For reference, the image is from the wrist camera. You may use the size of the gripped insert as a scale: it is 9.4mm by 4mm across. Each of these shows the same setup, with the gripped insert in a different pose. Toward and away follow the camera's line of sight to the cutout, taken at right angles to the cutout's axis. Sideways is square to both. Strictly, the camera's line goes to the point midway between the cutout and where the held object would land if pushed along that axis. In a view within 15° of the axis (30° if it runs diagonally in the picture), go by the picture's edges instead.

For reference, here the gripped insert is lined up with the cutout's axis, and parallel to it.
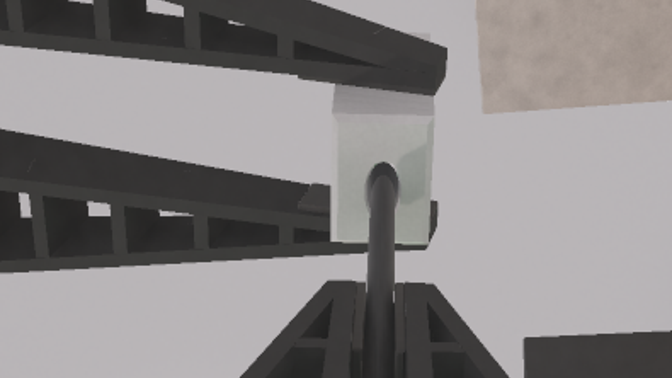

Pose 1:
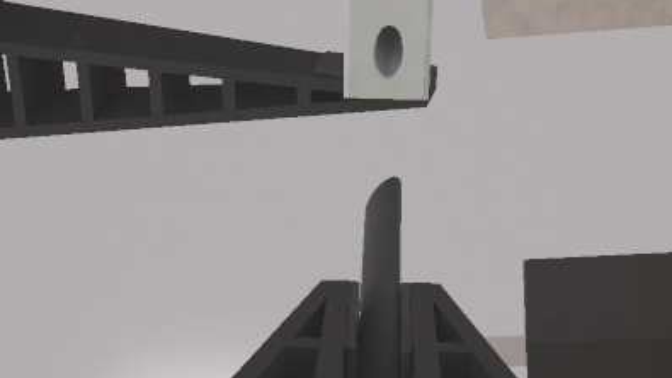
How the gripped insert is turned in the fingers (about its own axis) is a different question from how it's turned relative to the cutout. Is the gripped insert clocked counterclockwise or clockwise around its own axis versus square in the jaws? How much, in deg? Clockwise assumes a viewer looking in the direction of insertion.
29° clockwise
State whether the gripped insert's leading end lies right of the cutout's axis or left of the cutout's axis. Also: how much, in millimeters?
0.4 mm left
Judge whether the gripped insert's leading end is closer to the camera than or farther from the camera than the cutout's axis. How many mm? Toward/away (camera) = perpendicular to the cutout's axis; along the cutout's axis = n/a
5.5 mm farther
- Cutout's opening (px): [388, 52]
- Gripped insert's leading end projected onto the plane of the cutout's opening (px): [386, 78]
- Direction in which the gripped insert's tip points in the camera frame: [0.05, -0.50, 0.87]

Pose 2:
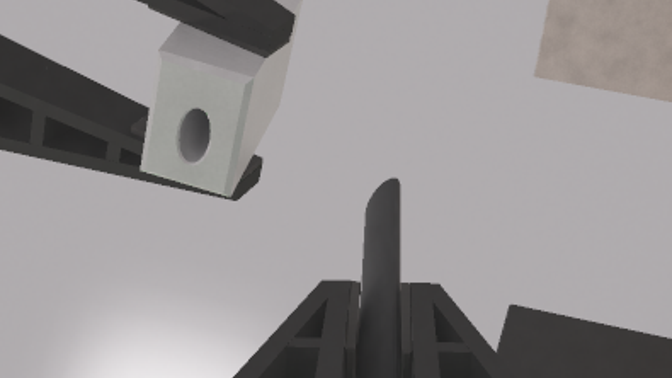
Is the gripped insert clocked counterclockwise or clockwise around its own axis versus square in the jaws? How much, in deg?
28° clockwise
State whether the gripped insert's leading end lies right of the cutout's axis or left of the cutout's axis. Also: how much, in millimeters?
32.8 mm right
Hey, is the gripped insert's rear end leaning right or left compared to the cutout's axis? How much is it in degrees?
7° right
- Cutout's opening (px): [194, 136]
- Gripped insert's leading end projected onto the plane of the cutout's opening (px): [388, 182]
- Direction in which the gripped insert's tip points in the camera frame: [0.05, -0.49, 0.87]
